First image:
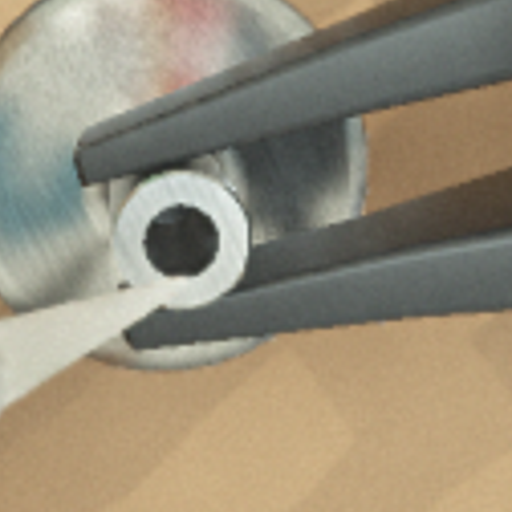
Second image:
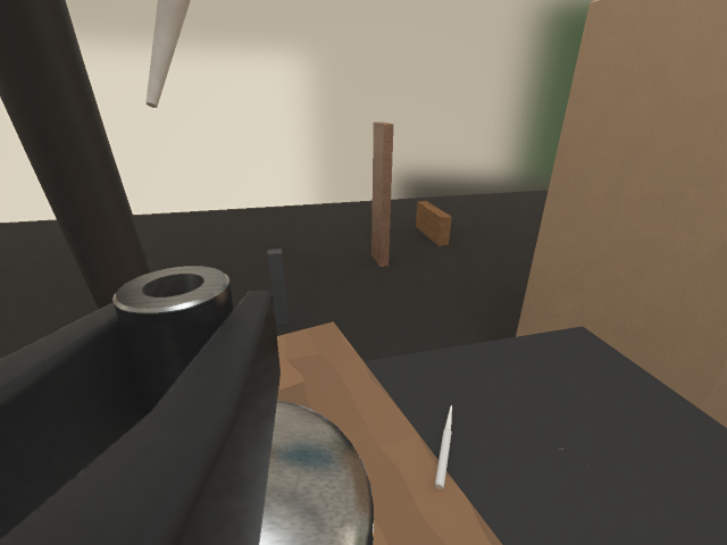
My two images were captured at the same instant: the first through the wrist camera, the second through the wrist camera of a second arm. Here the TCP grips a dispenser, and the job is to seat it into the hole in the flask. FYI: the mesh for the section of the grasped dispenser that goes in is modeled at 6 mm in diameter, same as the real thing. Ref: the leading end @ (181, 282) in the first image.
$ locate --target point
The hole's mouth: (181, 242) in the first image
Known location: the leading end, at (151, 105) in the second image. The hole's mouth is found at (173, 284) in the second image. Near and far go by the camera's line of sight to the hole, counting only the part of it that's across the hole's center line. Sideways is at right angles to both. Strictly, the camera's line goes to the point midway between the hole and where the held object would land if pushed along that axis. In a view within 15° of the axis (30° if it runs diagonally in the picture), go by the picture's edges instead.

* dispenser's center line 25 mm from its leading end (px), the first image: (23, 351)
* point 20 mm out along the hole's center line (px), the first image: (195, 286)
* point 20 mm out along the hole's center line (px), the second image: (140, 133)
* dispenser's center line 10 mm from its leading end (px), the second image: (167, 27)
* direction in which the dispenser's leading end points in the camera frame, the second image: [-0.15, 0.99, -0.09]
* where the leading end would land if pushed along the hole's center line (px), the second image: (187, 281)
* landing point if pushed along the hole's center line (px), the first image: (168, 231)

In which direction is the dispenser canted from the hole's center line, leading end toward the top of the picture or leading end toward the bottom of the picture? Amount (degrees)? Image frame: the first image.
down, 1 degree

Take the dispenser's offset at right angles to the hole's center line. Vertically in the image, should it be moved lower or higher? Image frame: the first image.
Lower

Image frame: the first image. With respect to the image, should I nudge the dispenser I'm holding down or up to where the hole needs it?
down

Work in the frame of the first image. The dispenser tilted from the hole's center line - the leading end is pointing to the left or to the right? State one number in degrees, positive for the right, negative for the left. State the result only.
30

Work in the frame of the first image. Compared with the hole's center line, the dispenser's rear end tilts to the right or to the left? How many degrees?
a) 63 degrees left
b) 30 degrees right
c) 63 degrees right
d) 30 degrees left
d

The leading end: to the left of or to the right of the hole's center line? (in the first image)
left

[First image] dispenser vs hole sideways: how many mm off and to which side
1 mm, left
